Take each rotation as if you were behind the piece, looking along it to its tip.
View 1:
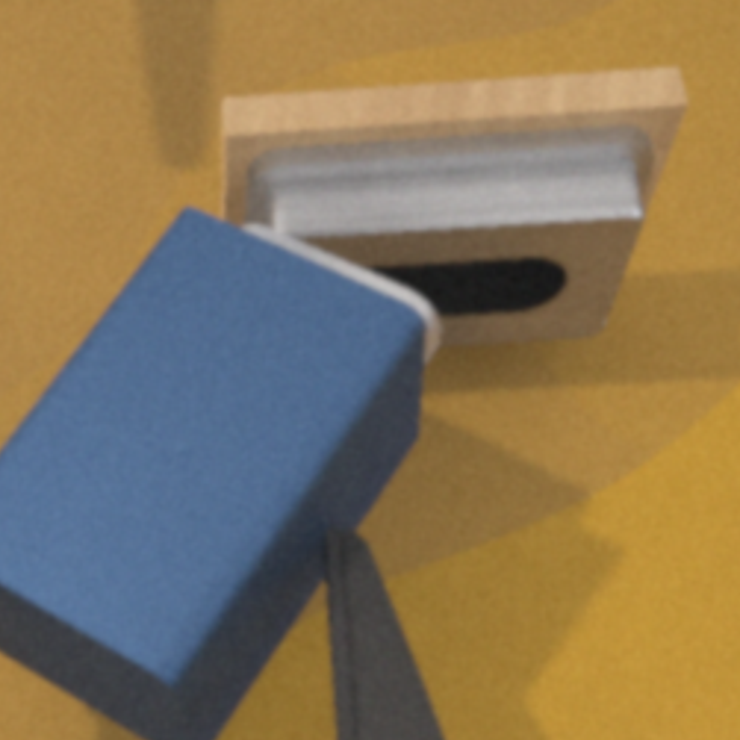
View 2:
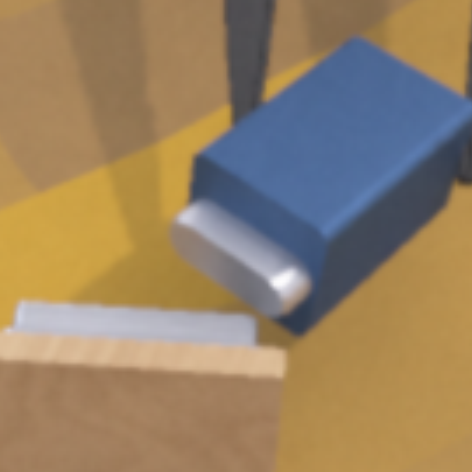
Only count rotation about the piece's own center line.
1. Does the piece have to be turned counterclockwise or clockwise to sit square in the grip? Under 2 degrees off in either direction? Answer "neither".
Clockwise
